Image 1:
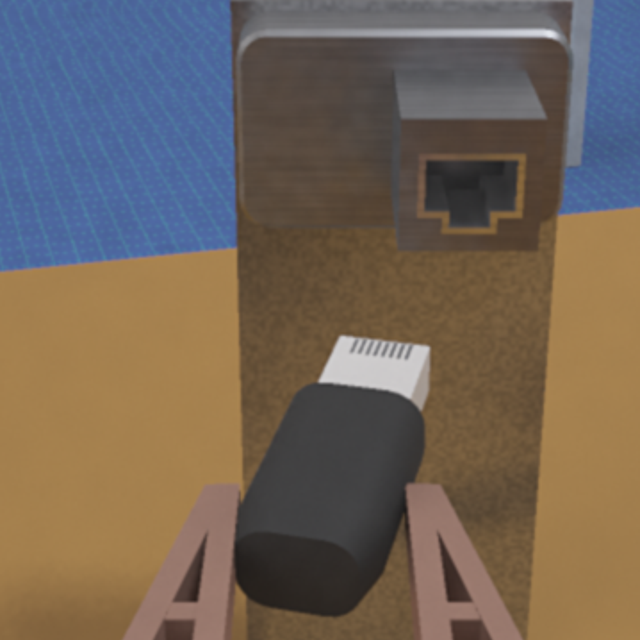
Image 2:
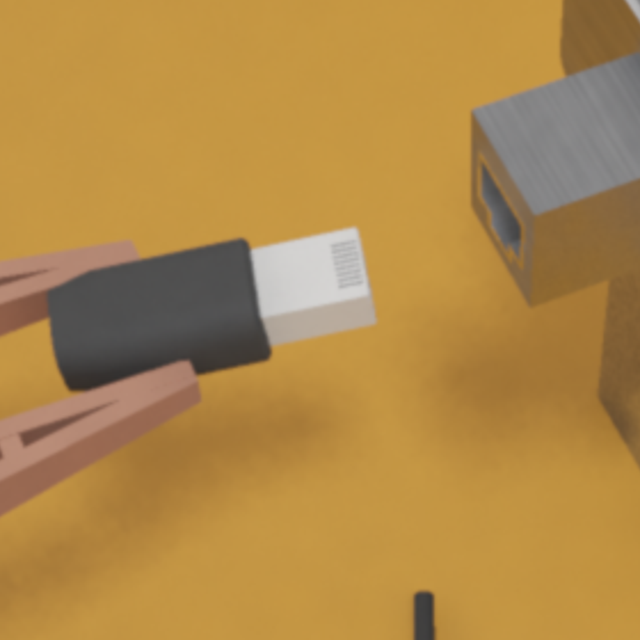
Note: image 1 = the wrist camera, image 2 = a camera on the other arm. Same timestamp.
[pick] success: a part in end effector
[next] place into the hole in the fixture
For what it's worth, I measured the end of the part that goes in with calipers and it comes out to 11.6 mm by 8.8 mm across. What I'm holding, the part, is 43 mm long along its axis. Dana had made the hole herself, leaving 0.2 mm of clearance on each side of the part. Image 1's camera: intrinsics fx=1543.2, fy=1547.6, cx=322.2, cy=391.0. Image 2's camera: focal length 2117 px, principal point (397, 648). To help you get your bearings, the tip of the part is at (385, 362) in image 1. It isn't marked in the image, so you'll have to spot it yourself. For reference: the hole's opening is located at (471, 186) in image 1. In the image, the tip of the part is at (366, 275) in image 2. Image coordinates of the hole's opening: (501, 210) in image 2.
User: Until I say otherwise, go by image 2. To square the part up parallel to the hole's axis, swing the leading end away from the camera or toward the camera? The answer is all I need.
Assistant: away
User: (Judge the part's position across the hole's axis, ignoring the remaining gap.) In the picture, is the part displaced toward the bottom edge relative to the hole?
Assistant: Yes
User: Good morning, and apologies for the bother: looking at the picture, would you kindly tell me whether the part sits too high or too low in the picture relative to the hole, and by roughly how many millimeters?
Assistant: Too low, by 2 mm
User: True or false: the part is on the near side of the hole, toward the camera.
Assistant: False
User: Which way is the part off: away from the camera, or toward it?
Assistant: away
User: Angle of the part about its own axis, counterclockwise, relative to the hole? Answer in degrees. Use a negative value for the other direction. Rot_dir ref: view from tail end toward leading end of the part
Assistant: 0
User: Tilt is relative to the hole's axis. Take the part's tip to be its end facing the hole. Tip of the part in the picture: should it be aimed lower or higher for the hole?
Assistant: higher
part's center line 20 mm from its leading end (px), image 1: (348, 450)
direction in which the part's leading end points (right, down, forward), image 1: [0.25, -0.53, 0.81]
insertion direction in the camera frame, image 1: [0.00, -0.45, 0.89]
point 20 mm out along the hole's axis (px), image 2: (356, 261)
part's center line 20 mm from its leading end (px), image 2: (223, 305)
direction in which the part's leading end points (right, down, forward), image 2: [0.98, -0.20, -0.05]
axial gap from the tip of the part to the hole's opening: 14 mm
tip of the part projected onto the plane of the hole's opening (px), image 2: (463, 241)
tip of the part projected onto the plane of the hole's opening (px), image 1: (381, 316)
